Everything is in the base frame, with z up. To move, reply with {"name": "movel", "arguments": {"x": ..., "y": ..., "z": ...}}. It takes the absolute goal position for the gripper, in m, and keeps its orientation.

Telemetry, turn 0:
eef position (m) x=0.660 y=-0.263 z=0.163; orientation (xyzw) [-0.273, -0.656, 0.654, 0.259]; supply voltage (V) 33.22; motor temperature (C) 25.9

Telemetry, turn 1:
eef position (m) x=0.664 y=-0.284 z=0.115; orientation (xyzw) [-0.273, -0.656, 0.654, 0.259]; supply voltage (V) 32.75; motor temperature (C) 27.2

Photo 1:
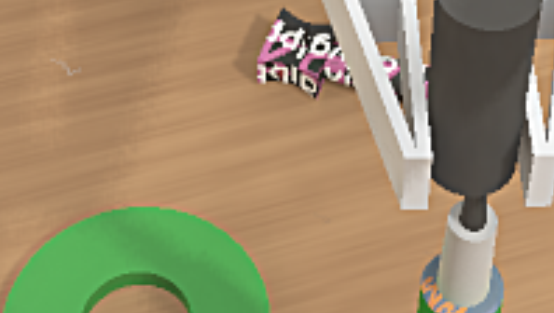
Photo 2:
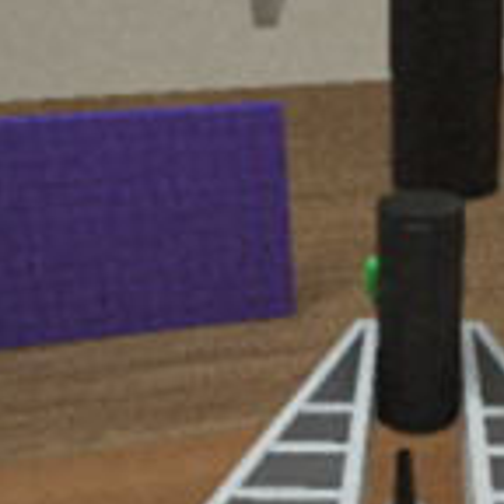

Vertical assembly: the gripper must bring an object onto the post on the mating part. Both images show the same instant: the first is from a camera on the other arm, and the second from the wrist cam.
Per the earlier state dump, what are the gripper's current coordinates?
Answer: x=0.664 y=-0.284 z=0.115
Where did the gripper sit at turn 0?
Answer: x=0.660 y=-0.263 z=0.163
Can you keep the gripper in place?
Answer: {"name": "movel", "arguments": {"x": 0.664, "y": -0.284, "z": 0.115}}
